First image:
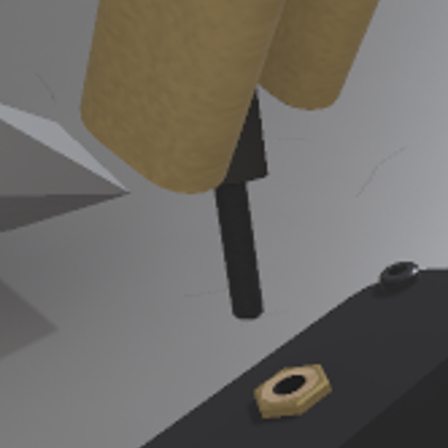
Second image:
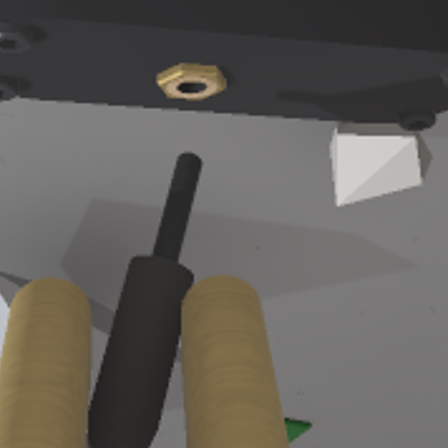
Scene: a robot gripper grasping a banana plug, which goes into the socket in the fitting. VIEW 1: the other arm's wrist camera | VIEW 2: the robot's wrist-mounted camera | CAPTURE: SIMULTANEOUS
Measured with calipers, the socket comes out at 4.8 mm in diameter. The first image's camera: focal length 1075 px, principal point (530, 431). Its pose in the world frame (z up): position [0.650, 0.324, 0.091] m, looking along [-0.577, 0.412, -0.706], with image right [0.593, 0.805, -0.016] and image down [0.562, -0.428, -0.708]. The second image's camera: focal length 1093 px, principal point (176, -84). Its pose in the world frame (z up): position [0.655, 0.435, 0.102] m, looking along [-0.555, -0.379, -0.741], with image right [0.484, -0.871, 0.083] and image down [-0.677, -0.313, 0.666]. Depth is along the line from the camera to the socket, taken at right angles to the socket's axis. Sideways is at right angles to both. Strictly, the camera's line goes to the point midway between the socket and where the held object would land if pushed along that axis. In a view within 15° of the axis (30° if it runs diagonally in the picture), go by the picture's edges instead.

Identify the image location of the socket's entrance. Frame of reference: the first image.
(289, 385)

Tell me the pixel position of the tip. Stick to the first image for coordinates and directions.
(248, 316)

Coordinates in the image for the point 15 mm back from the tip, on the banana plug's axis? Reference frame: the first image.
(232, 201)

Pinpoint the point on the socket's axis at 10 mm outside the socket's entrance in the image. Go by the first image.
(262, 321)

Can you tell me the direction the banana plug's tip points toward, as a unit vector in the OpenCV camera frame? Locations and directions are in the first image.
[0.03, 0.91, 0.41]

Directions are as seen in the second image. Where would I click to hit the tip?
(191, 156)

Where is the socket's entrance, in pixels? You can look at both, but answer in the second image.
(191, 87)

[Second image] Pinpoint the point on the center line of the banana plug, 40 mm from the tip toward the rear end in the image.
(120, 431)

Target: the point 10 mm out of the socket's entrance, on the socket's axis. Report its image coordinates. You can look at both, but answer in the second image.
(193, 148)

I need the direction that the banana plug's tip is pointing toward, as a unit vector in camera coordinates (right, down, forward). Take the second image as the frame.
[0.24, -0.76, 0.60]

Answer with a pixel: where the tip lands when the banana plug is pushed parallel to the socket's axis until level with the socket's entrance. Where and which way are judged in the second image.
(189, 93)

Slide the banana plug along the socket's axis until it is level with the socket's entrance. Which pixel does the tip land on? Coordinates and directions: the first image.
(277, 382)

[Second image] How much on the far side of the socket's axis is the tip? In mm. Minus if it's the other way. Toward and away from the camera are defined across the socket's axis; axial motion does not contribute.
2

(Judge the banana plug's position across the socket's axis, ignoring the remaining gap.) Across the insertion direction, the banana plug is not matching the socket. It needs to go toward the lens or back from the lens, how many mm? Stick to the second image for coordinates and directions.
Toward the lens, 2 mm.

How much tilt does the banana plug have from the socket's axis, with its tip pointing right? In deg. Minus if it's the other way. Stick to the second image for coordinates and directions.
14.9

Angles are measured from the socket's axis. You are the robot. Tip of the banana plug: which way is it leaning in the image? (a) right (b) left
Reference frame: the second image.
a

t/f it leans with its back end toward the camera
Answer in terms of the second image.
true

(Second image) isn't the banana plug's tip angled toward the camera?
no

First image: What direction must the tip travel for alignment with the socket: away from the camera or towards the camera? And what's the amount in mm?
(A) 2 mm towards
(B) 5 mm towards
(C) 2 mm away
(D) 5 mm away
A
